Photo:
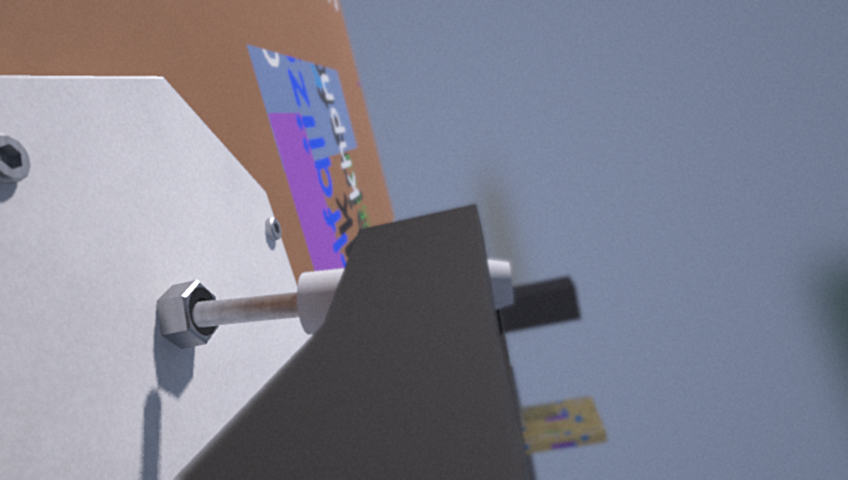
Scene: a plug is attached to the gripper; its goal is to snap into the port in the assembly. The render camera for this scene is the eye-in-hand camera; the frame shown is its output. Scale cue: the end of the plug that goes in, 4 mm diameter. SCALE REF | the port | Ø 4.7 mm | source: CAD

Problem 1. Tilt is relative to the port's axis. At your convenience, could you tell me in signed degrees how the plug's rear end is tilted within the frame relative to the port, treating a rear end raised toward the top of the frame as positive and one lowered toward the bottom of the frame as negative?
-6°
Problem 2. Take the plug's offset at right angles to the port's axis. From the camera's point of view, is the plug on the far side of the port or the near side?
The near side
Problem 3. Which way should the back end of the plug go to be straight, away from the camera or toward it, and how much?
Toward the camera, 4 degrees.
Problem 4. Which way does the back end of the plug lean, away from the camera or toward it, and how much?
Away from the camera, 4 degrees.
